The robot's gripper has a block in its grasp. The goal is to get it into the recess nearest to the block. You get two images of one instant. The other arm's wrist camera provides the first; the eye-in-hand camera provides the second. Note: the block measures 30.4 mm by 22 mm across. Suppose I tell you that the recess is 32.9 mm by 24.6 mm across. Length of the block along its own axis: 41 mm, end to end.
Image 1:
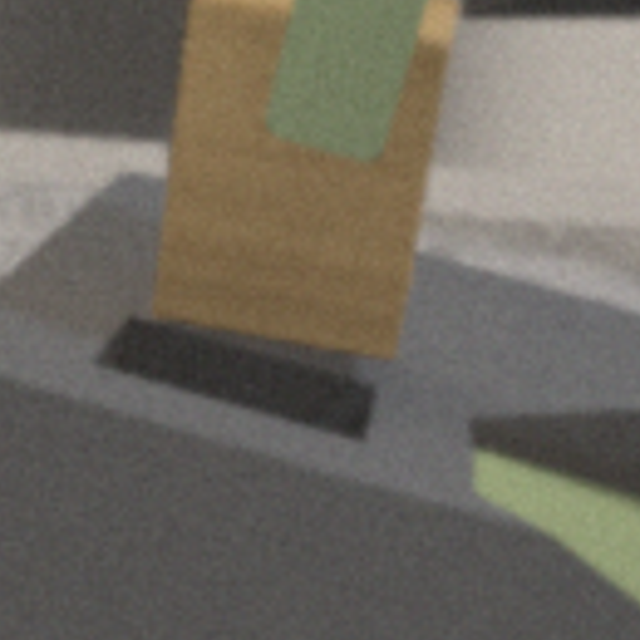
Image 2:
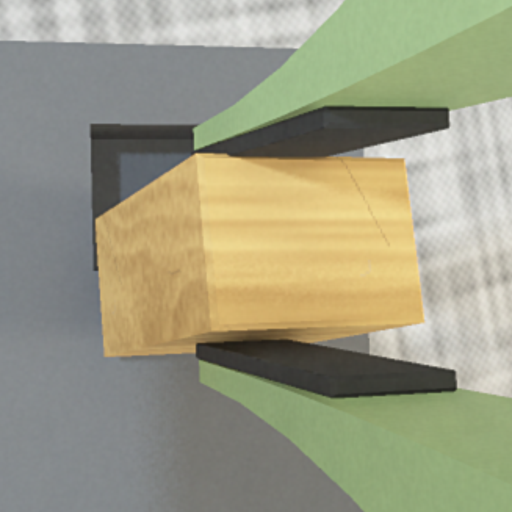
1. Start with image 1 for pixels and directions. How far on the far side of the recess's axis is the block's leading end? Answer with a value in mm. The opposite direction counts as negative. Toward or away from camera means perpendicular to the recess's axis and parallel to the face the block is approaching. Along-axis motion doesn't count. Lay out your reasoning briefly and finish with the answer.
Image 1: leading end at (283, 308), recess at (241, 375)
Image 2: leading end at (185, 286), recess at (185, 196)
Let g be the gap along the axis, d the offset away from image 1's camera, and s the offset to the right in image 1
s ≈ 2.9 mm
In image 1 it looks 9.7 mm out along the axis: 0.96 g + 0.29 d = 9.7
In image 2 it looks 14.4 mm across the axis (down is positive): 0.99 d - 0.15 s = 14.4
Solving: g = 5.6 mm, d = 15.0 mm
Answer: +15.0
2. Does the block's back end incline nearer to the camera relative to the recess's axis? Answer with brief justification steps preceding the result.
If it were straight, the block would be seen about 76° from end-on
It's seen about 67° from end-on
Its back end leans 76 - 67 = 9° nearer to the camera, so its leading end points further from the camera
Answer: Yes
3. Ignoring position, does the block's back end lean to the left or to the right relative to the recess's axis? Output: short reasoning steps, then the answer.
Leading end at (283, 308)
20 mm back along its center line: (306, 161)
If it were straight, that would be at (325, 159)
The difference has a component of 17.7 px to the left
At about 8.04 px/mm, that's 17.7 / 8.04 = 2.2 mm
Its back end leans asin(2.2 / 20) = 6° that way, so its leading end points to the right
Answer: Left
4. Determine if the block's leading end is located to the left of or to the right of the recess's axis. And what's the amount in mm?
Right, 2.9 mm
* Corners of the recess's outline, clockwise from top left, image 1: (128, 314), (377, 386), (366, 443), (91, 363)
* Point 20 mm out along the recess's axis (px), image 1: (284, 219)
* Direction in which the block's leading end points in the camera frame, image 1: [-0.13, 0.93, 0.35]
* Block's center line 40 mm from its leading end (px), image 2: (311, 240)
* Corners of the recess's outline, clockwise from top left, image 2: (90, 123), (274, 125), (277, 266), (93, 270)
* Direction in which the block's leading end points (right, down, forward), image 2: [-0.31, 0.18, 0.93]
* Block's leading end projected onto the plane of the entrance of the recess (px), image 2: (175, 285)
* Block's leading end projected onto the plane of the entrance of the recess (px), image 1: (272, 349)
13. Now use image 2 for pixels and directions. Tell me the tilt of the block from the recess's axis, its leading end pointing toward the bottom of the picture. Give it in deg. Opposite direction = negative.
+9
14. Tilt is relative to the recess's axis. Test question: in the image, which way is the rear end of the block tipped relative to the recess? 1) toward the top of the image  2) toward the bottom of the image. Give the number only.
1
